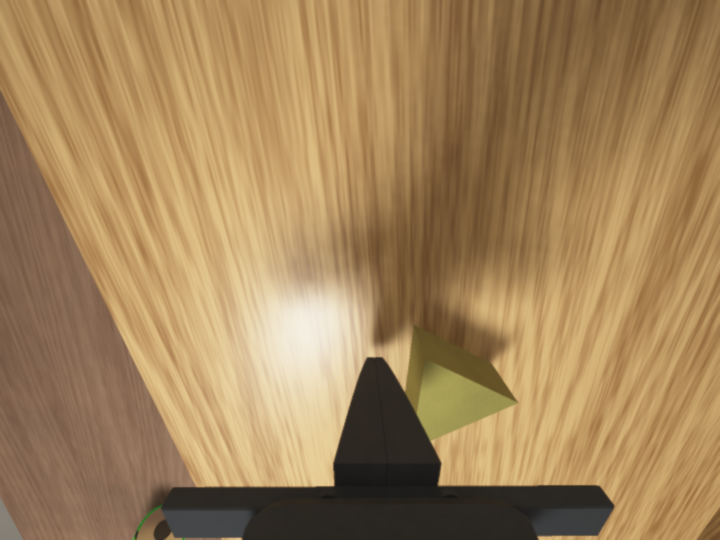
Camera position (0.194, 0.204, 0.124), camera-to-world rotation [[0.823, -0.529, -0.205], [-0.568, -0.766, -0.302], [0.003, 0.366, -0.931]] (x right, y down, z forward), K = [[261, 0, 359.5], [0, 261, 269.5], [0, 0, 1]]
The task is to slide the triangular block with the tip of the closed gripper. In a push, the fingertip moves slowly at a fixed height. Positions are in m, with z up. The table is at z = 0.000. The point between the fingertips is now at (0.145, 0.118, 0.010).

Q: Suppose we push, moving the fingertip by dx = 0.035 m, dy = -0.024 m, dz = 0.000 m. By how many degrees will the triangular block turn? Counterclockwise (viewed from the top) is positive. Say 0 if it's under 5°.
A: -27
